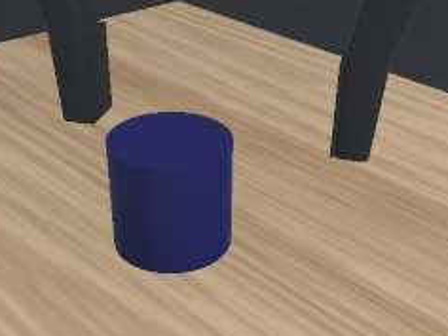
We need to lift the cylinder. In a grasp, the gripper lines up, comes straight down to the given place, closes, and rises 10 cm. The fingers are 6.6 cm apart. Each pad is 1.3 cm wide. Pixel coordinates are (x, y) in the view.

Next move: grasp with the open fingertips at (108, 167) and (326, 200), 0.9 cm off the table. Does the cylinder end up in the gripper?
No
